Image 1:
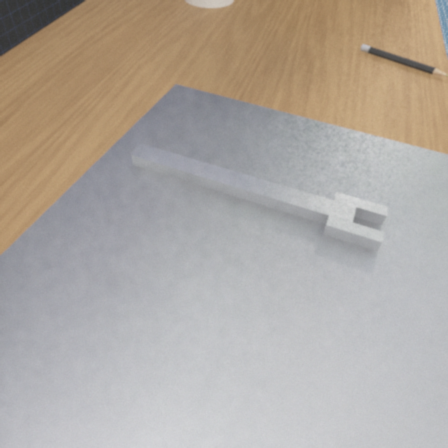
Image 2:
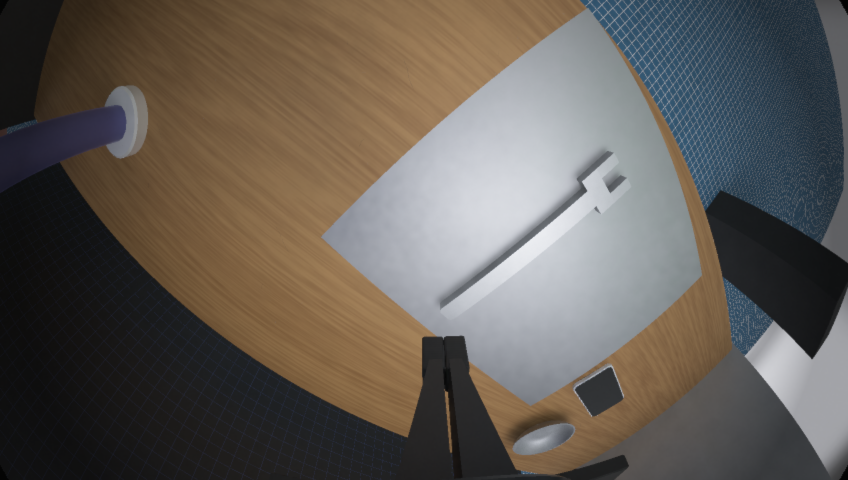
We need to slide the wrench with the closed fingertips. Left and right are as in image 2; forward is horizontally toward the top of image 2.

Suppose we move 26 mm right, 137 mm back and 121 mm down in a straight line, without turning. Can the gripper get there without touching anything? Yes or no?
Yes
